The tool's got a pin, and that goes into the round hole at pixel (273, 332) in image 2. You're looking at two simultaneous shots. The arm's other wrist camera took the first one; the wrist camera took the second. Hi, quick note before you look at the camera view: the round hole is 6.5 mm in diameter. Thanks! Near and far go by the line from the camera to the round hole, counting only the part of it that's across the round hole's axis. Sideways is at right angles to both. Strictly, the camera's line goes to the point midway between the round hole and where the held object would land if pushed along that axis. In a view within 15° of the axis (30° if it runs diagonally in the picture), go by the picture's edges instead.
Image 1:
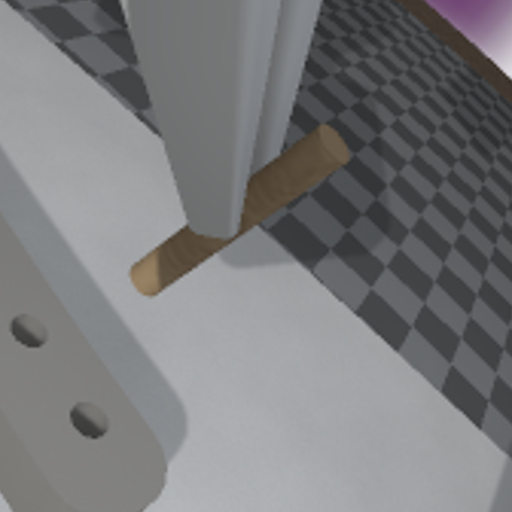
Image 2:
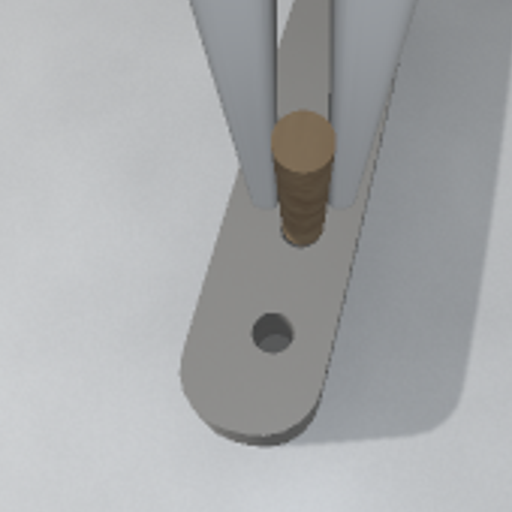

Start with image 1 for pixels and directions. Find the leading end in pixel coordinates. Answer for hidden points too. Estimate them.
[144, 279]
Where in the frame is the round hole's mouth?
[89, 419]
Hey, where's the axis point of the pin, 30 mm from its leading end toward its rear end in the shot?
[304, 164]
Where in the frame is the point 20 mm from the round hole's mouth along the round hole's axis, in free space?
[149, 349]
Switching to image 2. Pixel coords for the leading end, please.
[303, 224]
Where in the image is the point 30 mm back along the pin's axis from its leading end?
[303, 157]
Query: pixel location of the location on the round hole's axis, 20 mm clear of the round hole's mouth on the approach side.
[267, 290]
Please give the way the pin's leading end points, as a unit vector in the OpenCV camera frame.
[0.00, 0.17, 0.99]
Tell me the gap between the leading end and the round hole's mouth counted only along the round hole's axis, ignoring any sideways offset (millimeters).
24.6 mm
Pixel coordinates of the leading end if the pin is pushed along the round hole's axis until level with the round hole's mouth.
[303, 288]
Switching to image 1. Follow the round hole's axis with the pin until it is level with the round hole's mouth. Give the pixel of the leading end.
[74, 373]
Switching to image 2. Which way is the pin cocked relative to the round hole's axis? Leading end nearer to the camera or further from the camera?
further
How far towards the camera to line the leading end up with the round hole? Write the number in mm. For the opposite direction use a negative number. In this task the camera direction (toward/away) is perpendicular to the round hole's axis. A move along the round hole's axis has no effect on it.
6.8
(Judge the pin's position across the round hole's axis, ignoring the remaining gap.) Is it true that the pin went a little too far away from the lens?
Yes
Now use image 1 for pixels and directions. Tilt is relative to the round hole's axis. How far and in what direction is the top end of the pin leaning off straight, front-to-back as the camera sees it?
2° toward the camera
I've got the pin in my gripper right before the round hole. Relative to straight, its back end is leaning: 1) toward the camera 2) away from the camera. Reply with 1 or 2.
1
